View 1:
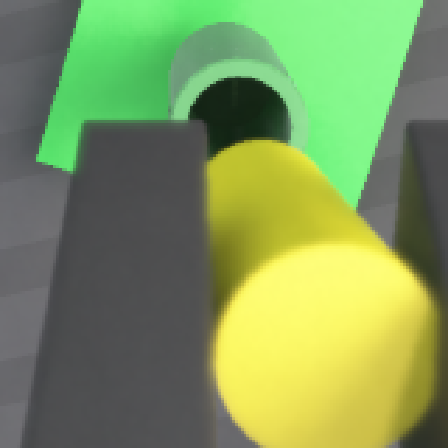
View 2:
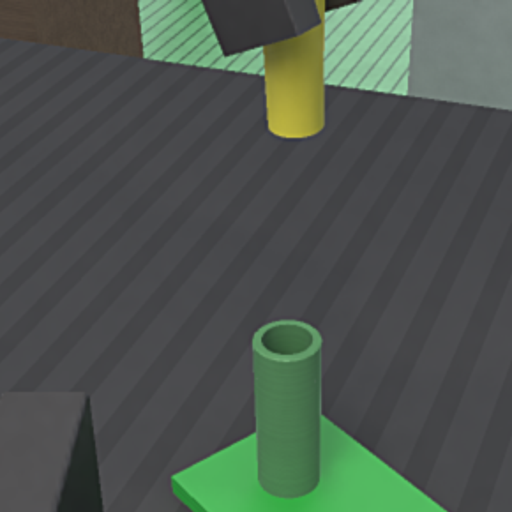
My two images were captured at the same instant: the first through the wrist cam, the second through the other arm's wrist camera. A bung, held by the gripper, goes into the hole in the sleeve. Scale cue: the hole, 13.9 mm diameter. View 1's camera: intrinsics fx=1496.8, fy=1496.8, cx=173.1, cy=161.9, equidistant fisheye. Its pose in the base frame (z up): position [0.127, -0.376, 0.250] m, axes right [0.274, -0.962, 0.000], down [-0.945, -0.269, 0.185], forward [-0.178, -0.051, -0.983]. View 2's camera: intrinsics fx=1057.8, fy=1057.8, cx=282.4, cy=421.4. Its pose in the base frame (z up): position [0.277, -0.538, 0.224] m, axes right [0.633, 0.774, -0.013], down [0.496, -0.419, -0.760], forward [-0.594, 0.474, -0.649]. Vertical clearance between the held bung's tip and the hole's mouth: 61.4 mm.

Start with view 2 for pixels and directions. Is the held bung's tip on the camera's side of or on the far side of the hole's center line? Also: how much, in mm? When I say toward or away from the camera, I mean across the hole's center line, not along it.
camera's side, 1 mm
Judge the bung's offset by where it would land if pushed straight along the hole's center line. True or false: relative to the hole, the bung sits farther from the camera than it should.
False
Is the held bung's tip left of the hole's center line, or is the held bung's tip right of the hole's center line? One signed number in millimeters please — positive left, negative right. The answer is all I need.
-3
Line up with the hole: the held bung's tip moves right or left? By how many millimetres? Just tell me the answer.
left, 3 mm
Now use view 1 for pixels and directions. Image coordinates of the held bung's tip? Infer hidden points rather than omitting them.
(260, 209)
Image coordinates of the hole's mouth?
(239, 128)
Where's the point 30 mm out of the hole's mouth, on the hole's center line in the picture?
(250, 172)
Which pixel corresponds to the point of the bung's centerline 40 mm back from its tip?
(323, 342)
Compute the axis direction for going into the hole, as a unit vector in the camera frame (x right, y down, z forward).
[0.00, -0.18, 0.98]
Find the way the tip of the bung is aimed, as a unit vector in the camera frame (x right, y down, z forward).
[-0.04, -0.18, 0.98]
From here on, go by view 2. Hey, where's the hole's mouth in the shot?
(287, 339)
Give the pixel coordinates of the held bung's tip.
(296, 124)
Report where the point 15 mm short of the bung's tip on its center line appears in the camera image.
(294, 61)
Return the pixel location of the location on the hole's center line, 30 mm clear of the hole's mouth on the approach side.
(285, 241)
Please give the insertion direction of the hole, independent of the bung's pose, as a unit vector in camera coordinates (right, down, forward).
[0.01, 0.76, 0.65]
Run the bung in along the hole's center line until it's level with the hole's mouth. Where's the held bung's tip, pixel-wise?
(297, 341)
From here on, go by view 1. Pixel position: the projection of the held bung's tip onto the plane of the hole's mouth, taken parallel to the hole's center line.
(233, 107)
